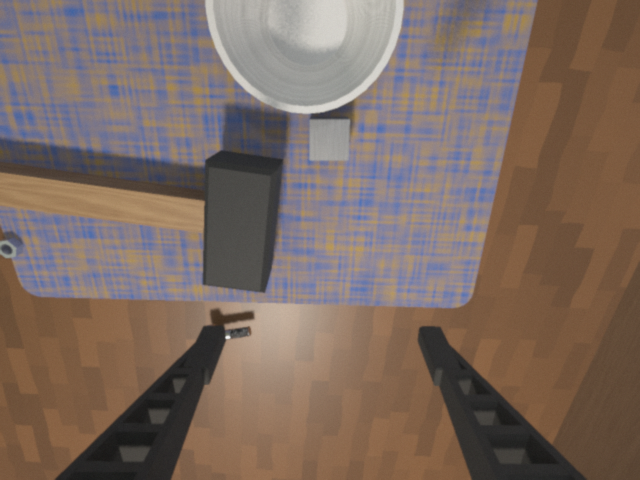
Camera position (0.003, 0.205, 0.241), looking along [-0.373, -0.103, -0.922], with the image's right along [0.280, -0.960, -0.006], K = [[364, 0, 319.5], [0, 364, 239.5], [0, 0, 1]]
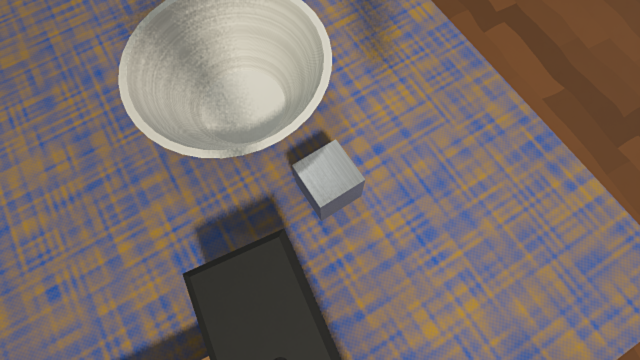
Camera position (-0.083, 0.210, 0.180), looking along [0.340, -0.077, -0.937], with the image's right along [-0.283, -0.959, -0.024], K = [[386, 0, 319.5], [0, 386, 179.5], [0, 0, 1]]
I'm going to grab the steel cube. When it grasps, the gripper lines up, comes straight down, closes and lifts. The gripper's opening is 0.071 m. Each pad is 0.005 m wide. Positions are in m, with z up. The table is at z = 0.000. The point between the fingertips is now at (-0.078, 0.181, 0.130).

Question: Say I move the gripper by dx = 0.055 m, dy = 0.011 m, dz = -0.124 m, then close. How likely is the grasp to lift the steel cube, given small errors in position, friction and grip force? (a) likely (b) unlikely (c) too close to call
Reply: a
